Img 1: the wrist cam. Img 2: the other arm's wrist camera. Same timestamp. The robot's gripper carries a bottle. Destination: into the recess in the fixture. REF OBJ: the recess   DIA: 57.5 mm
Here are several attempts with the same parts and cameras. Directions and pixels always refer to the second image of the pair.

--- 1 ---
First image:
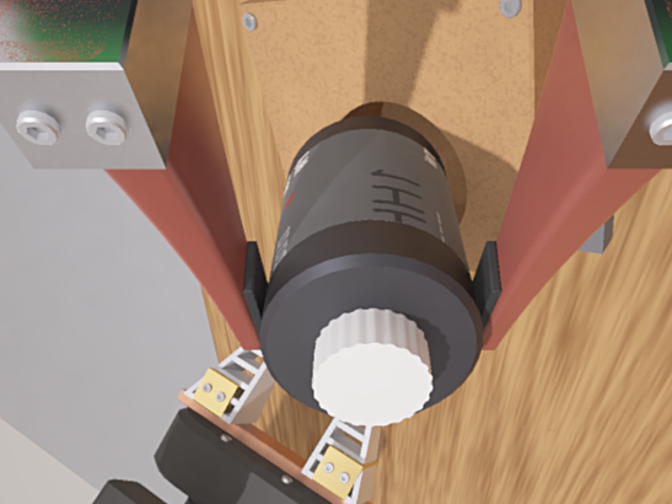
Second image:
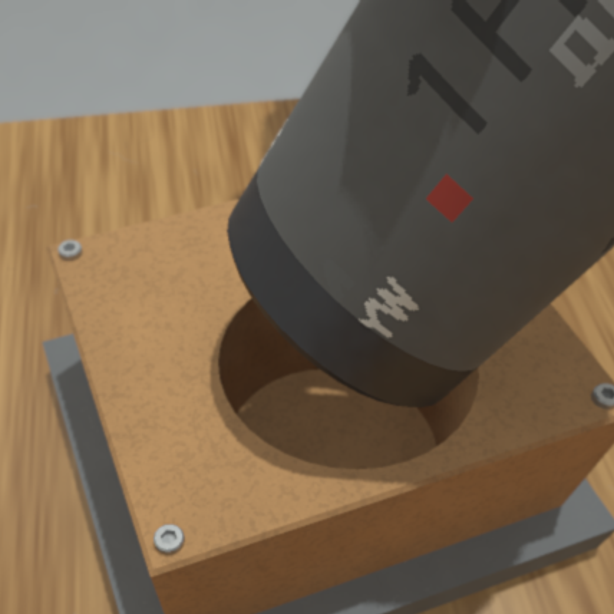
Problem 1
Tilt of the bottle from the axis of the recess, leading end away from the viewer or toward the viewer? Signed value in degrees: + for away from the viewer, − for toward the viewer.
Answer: -17
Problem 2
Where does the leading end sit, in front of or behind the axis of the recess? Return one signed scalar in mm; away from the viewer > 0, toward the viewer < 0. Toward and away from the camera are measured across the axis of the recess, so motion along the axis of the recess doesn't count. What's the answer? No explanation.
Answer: 1

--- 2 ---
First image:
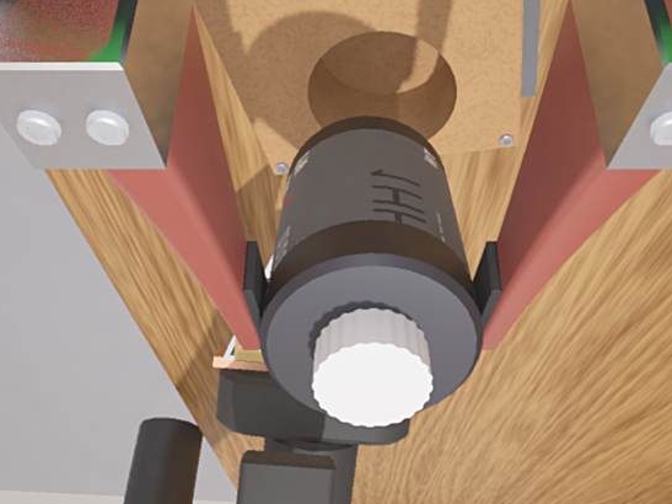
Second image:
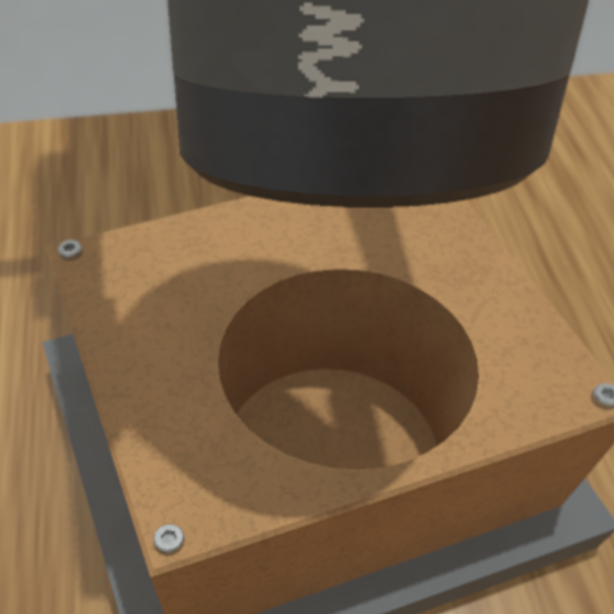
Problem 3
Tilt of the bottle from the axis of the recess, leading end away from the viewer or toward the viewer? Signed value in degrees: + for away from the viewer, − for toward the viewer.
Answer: -20
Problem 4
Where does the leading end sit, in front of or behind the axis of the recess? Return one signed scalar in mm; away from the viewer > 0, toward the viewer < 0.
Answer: -1

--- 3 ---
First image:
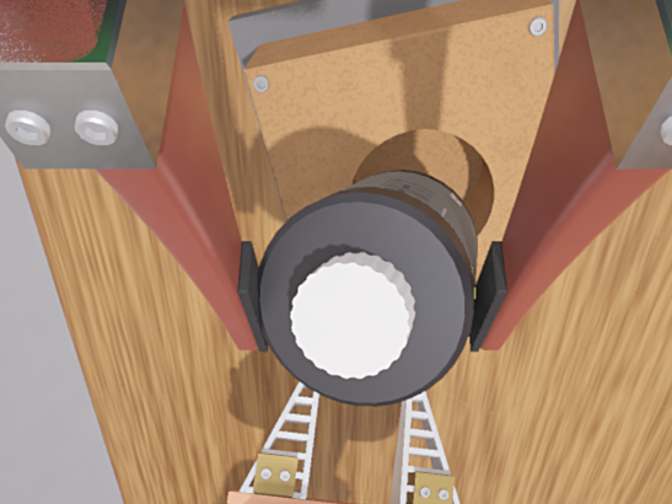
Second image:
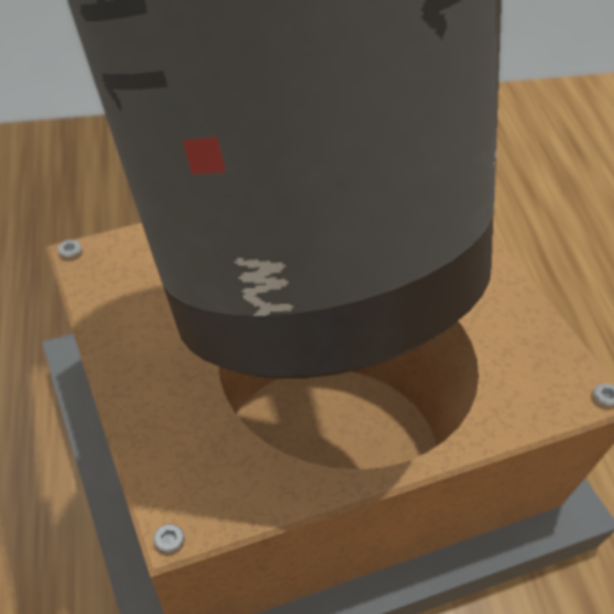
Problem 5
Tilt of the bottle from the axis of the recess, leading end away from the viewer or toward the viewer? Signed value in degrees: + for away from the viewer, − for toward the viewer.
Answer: -14
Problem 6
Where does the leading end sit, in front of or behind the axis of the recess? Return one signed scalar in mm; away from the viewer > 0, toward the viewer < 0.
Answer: -9

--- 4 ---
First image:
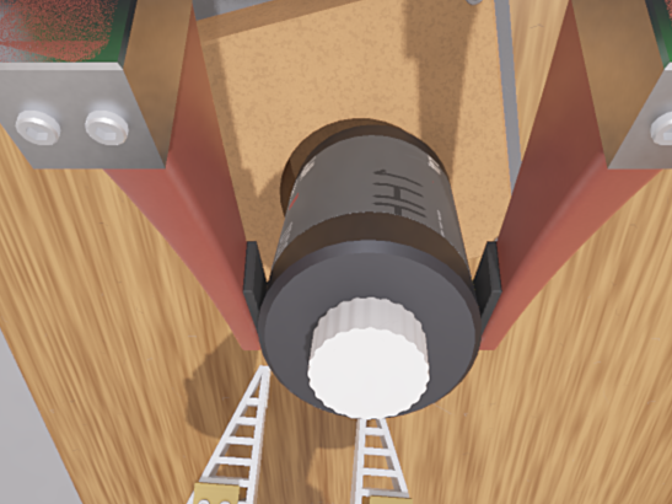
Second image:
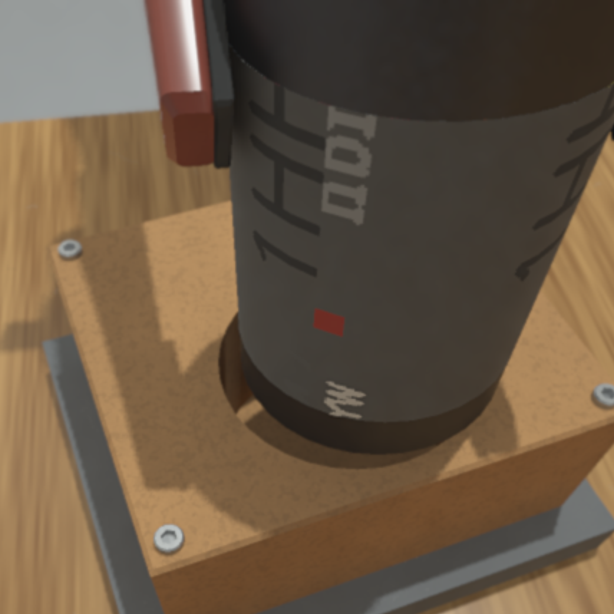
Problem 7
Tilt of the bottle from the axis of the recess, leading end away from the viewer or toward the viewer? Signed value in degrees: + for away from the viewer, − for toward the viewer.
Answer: -2
